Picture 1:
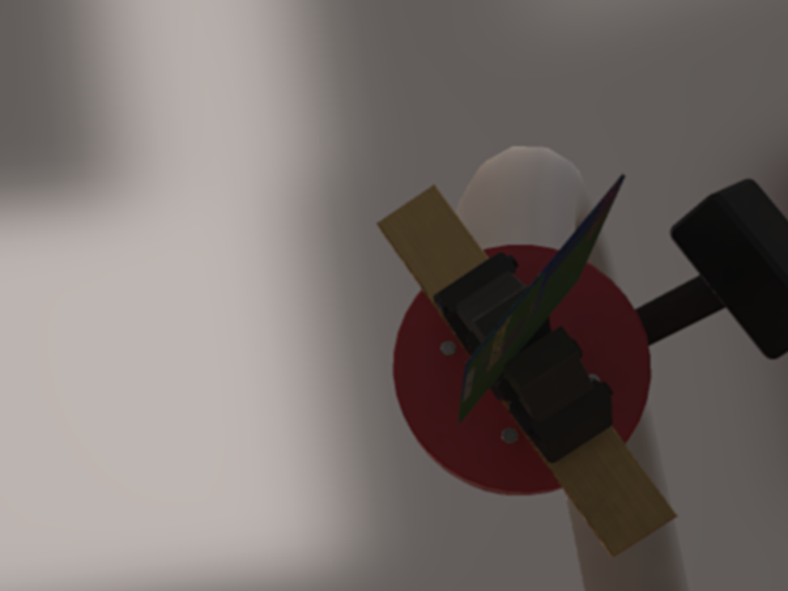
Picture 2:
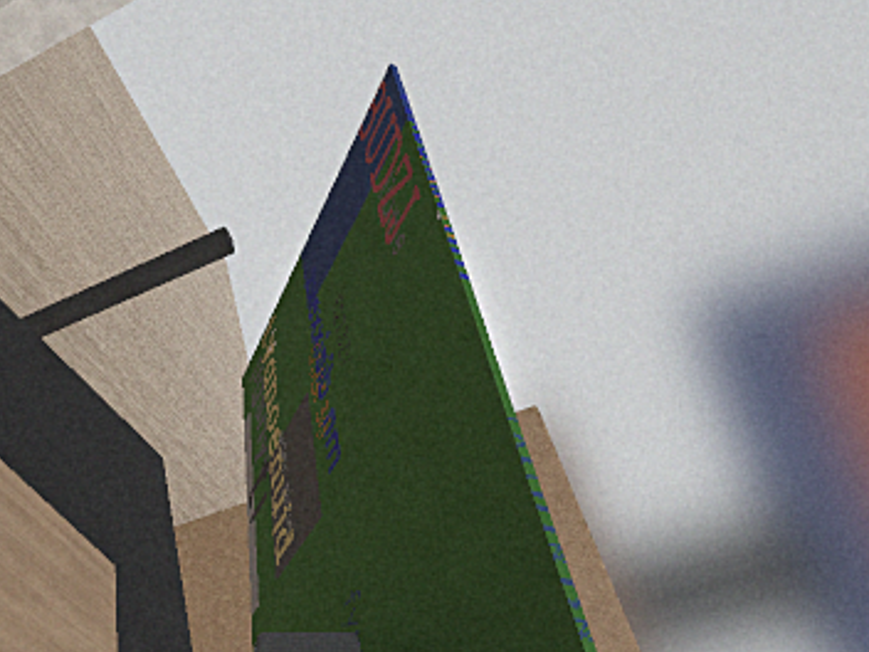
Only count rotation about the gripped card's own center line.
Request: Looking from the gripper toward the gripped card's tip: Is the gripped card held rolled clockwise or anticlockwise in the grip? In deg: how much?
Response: 17.2° clockwise
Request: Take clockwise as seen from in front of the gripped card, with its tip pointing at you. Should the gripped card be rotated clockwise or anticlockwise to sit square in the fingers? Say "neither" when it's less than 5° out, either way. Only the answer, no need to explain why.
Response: Clockwise
